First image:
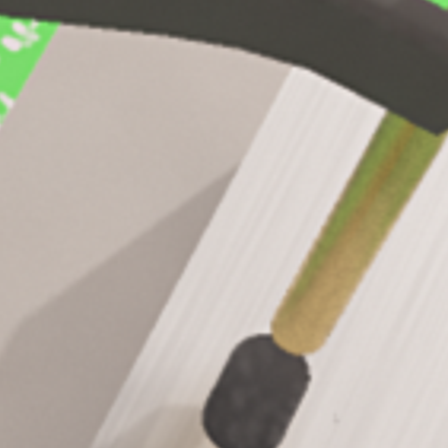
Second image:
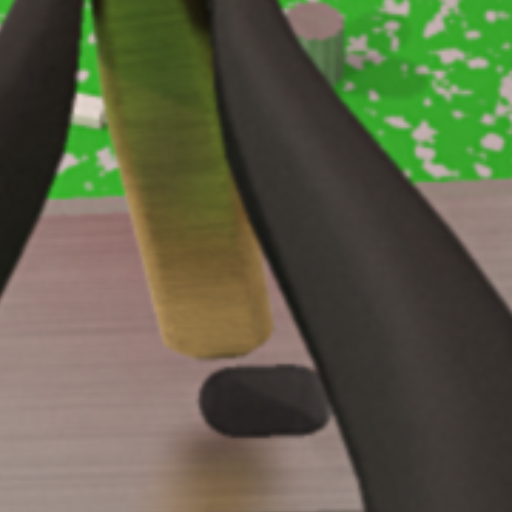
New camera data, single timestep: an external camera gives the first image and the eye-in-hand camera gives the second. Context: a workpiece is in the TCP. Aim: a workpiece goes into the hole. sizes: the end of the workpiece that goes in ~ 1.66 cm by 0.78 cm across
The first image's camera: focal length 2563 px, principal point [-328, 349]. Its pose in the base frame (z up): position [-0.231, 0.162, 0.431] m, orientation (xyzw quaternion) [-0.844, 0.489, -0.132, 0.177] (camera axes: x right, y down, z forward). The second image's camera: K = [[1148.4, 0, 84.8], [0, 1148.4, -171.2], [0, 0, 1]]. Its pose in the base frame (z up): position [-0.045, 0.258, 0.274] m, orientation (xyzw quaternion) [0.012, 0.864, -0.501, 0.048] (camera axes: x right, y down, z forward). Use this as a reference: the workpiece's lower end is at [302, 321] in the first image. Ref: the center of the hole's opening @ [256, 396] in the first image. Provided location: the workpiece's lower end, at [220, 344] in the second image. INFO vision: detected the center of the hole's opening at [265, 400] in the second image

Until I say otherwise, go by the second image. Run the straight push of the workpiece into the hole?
Not yet. Tilt the workpiece's rear end 6 deg right, pivoting on its bottom. Shift the workpiece 6 mm right. Then slide it straight in.
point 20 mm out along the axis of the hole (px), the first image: [295, 334]
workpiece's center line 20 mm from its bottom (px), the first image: [348, 241]
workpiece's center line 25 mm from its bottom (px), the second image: [196, 230]
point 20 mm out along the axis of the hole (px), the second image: [263, 314]
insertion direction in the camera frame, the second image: [0.09, 0.86, 0.49]
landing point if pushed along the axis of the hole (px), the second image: [223, 398]
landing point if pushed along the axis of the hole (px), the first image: [277, 362]
